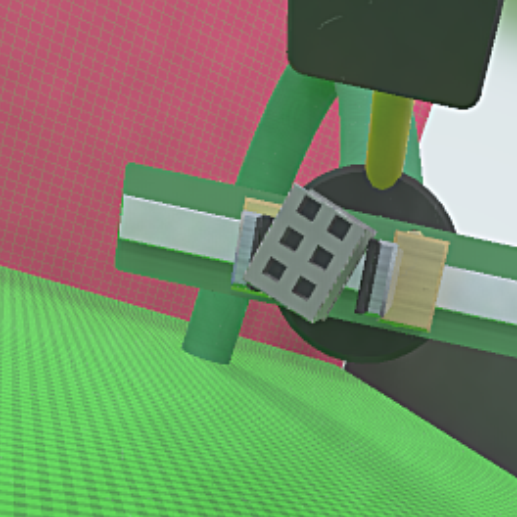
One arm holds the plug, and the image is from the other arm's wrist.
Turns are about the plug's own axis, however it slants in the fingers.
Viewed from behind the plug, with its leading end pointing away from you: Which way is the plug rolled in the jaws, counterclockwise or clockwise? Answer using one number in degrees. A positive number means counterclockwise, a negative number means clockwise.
20
